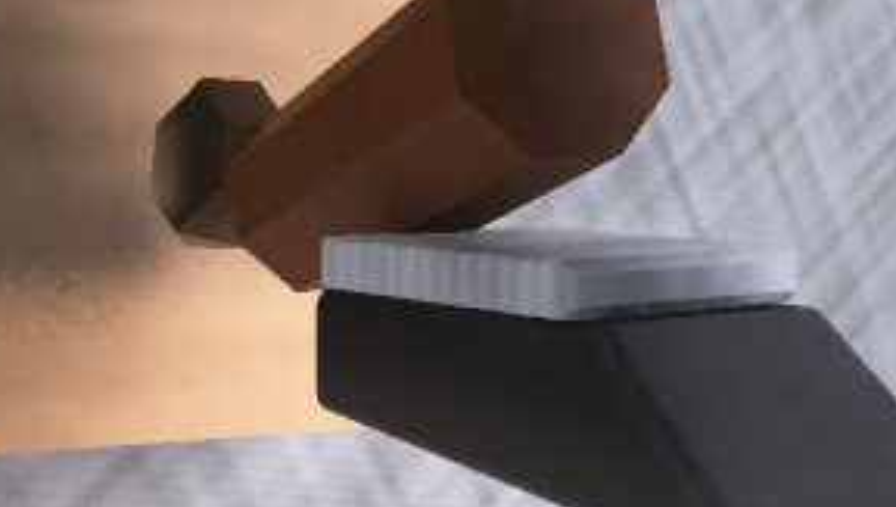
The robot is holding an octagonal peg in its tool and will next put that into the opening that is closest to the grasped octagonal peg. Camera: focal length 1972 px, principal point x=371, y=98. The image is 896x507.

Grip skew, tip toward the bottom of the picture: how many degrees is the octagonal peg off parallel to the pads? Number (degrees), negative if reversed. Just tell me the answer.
16

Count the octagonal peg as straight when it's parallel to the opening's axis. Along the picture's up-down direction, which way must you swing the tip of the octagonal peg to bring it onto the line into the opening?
Upward

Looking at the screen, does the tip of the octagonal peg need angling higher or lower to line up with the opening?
Higher

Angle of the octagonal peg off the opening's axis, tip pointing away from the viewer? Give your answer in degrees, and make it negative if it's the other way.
21

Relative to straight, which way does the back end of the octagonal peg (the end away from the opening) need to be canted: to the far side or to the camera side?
Far side

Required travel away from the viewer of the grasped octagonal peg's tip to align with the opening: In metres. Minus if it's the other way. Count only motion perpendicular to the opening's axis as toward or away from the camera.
0.0030

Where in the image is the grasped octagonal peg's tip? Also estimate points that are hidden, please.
x=319, y=200

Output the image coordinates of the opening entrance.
x=223, y=163

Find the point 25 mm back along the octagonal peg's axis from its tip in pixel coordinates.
x=526, y=62

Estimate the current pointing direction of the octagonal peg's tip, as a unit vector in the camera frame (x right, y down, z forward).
[-0.36, 0.27, 0.89]

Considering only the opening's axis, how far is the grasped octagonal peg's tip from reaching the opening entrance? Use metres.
0.0131 m

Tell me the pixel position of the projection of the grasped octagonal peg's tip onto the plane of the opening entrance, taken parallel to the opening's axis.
x=179, y=173

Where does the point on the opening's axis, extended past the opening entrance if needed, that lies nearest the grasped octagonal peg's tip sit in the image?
x=365, y=189
